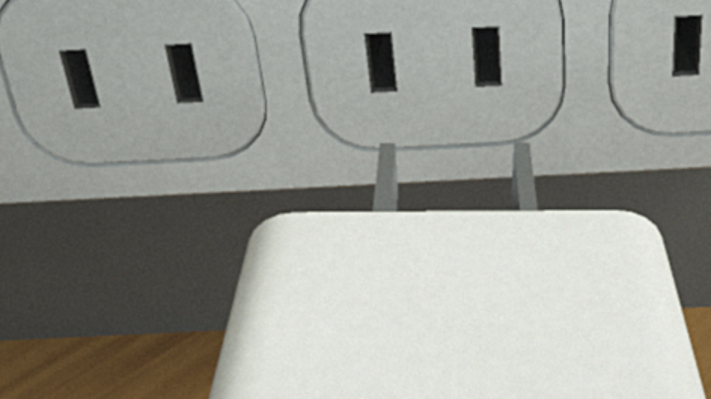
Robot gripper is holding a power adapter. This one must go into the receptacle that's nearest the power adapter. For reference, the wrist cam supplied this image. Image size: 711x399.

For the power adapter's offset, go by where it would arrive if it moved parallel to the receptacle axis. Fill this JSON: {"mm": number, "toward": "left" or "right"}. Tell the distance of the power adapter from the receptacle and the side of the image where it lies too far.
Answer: {"mm": 2.5, "toward": "right"}
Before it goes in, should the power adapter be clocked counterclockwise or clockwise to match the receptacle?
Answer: counterclockwise
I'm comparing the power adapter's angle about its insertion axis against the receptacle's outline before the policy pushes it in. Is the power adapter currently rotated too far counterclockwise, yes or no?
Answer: No.
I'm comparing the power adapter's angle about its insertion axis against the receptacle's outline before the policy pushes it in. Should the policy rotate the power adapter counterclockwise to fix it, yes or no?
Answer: Yes.
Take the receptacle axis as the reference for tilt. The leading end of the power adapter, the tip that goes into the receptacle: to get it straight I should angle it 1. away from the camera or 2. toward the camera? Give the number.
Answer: 1
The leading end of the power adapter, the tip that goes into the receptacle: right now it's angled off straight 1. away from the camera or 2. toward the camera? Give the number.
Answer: 2
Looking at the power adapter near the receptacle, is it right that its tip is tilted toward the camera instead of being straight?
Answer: Yes
